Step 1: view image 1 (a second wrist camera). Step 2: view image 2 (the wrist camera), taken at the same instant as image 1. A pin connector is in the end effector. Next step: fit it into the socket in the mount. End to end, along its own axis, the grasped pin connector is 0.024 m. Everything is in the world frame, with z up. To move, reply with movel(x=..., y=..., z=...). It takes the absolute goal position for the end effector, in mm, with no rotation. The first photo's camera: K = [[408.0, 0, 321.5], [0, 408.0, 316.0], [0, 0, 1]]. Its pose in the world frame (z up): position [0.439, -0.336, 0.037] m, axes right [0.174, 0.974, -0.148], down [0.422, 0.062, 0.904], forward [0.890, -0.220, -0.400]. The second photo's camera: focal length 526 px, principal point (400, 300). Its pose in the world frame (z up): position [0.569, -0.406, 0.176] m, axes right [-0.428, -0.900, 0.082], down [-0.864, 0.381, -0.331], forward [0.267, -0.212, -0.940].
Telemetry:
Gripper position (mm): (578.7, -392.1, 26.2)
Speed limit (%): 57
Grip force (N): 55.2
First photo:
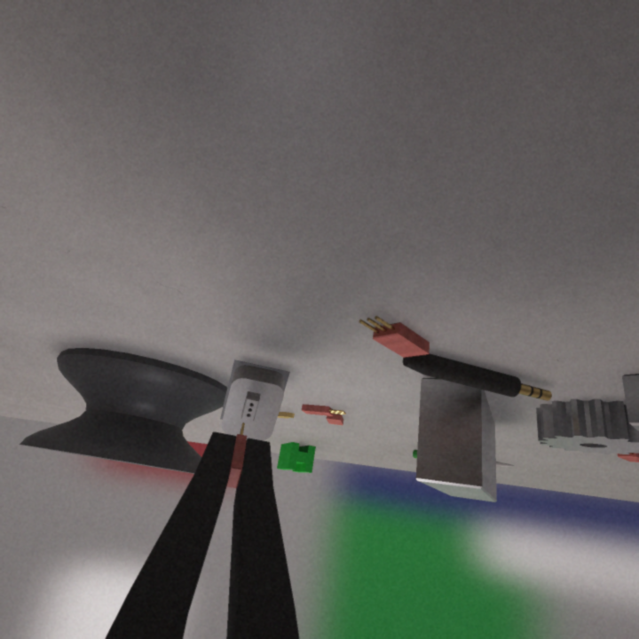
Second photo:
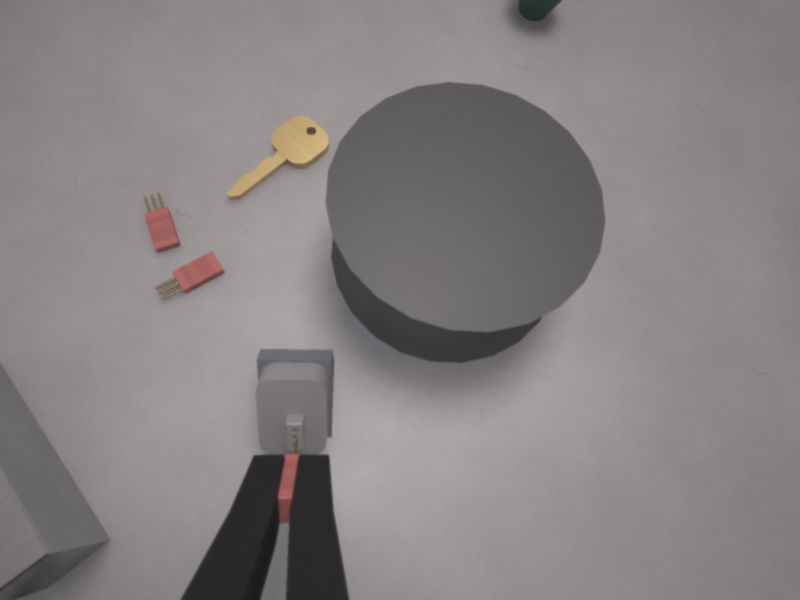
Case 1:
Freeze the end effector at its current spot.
movel(x=578.7, y=-392.1, z=26.2)
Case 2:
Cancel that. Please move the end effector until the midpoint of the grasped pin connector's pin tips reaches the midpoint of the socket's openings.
movel(x=582.5, y=-392.1, z=18.4)
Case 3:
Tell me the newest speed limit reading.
57%
